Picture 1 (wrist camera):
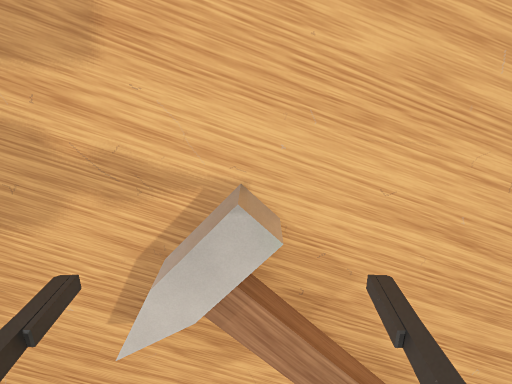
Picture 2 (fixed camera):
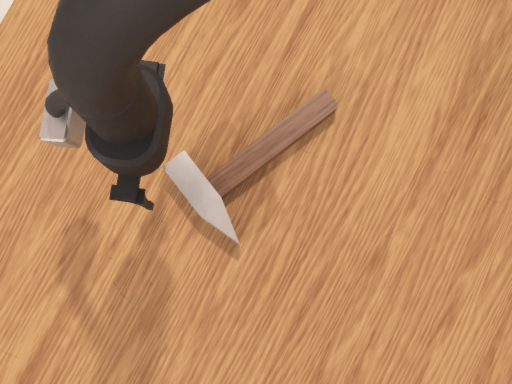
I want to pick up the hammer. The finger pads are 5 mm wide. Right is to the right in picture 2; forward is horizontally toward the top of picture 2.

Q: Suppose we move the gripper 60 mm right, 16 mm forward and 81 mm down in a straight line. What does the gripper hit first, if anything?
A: The hammer
